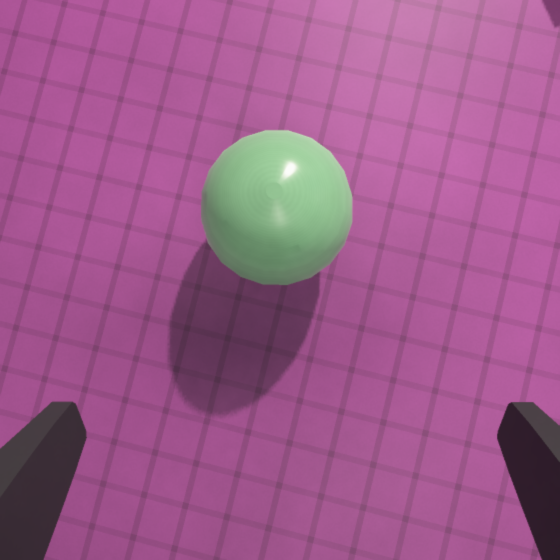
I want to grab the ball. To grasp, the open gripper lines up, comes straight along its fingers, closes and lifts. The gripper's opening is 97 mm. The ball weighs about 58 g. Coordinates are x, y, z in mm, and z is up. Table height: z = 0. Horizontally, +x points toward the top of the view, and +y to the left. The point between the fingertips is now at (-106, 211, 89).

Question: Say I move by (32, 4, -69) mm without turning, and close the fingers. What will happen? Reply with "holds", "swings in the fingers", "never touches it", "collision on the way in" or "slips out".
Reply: slips out
